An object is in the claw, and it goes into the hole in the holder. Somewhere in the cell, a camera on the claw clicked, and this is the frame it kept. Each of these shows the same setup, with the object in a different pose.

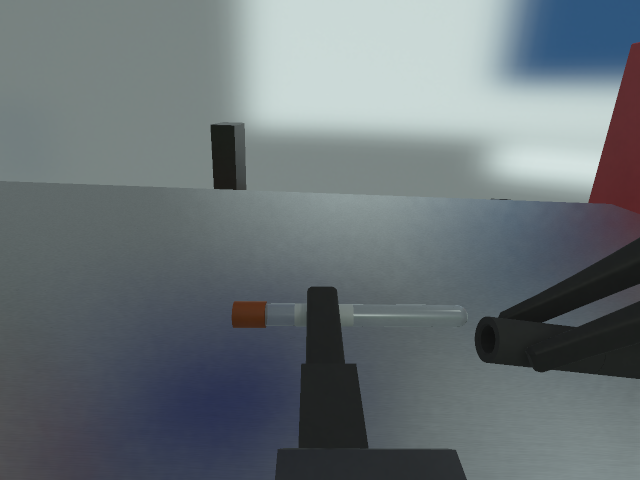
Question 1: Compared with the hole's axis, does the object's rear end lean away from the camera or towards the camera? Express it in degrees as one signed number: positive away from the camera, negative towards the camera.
+6

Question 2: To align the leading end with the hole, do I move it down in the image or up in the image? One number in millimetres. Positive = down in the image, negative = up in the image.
+7.6
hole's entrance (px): [486, 339]

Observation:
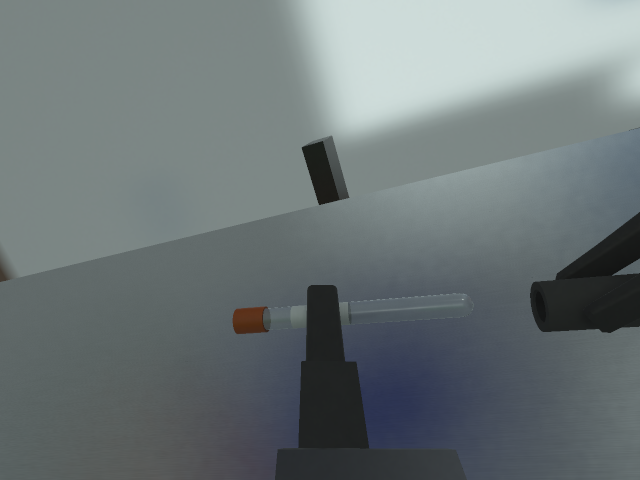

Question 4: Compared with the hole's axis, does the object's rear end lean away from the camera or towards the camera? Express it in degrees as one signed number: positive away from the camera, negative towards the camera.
0

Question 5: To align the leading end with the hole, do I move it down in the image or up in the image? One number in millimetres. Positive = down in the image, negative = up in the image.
+2.4
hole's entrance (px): [539, 306]

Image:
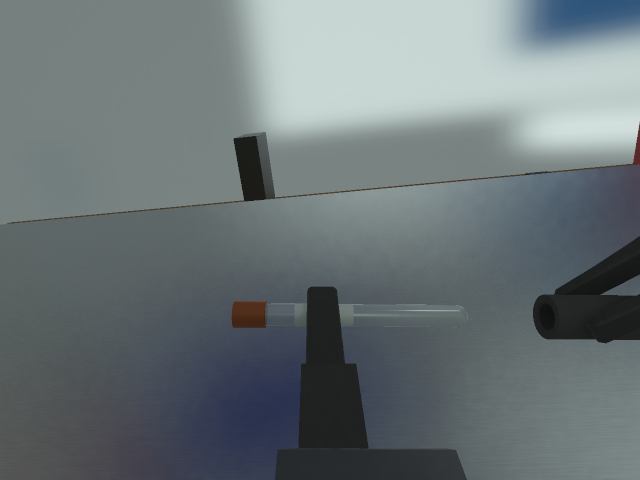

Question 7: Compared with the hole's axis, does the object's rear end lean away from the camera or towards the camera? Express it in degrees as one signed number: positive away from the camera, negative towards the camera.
0

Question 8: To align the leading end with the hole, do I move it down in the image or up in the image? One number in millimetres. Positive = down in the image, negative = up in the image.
0.0
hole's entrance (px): [545, 316]

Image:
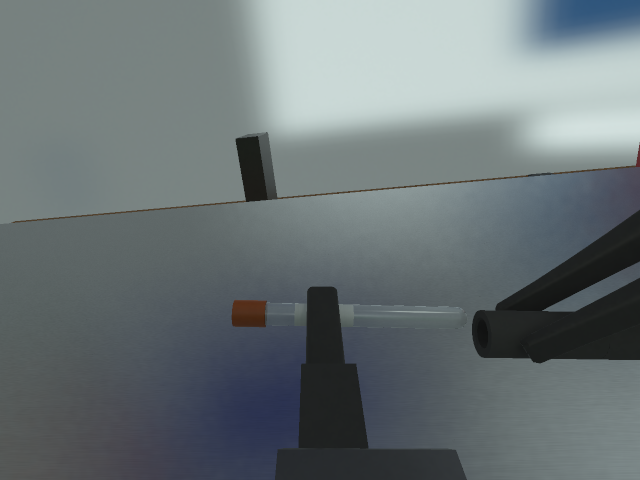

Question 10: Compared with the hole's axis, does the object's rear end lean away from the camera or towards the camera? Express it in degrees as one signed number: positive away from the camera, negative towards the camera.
-1

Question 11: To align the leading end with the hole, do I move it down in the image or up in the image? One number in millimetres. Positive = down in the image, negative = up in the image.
+5.5
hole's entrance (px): [481, 333]

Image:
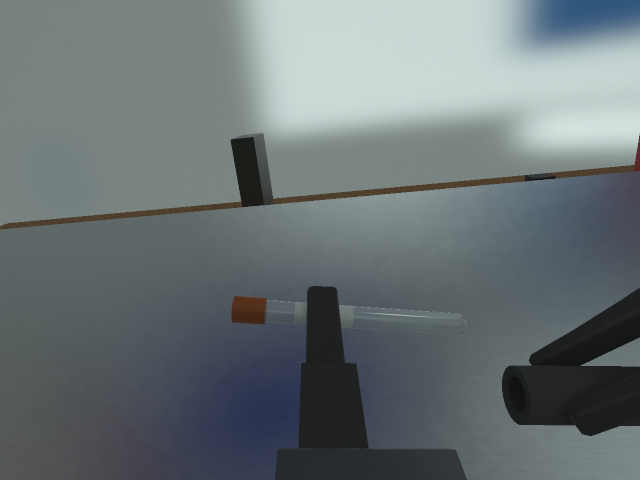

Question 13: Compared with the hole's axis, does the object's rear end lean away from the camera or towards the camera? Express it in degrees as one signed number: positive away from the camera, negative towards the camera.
-2

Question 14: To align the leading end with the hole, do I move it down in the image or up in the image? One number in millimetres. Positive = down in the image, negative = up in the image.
+22.1
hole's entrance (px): [515, 394]

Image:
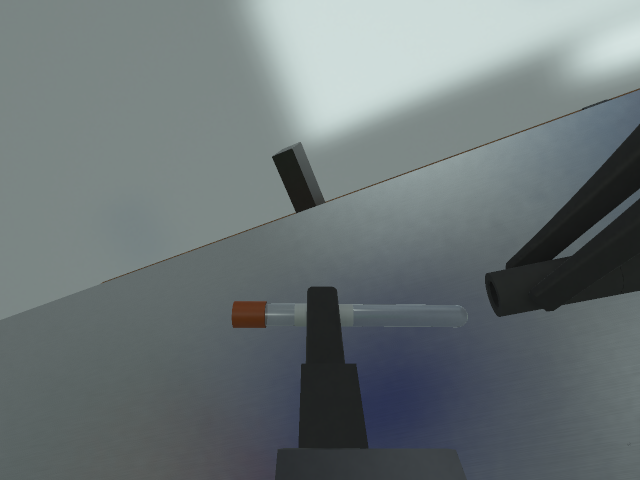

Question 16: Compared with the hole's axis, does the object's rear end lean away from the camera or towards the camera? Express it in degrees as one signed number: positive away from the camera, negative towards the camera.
-12

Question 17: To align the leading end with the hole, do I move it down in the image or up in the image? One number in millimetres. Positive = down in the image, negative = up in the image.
-5.8
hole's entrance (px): [492, 294]

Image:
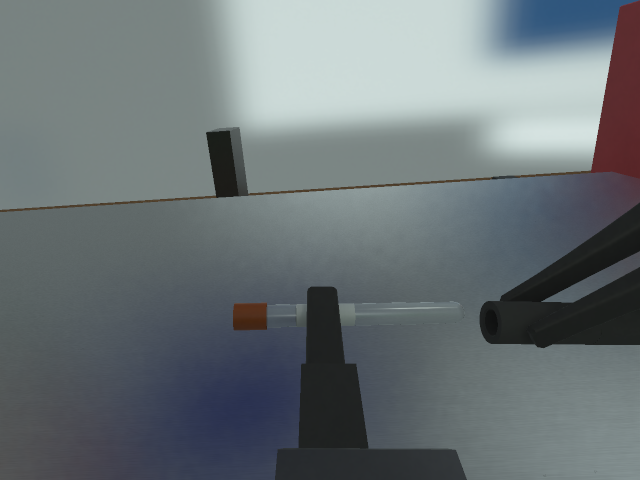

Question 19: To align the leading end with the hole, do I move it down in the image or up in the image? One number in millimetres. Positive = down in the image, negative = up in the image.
+3.7
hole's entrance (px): [489, 322]

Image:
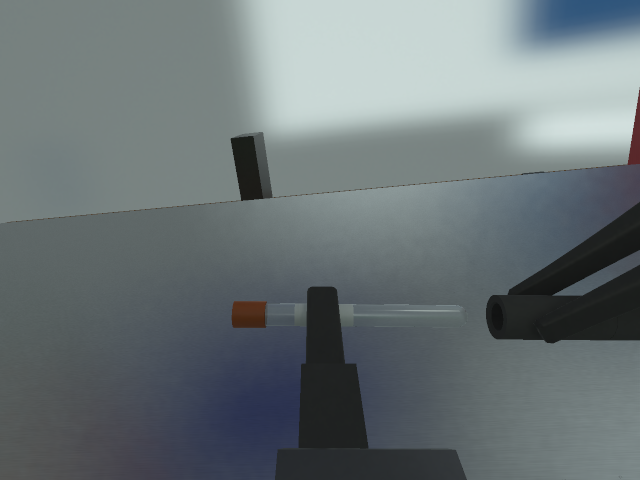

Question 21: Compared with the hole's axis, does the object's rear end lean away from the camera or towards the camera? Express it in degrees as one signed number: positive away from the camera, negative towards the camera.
0

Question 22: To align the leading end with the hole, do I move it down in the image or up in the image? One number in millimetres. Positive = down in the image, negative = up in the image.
+0.1
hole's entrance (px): [495, 316]
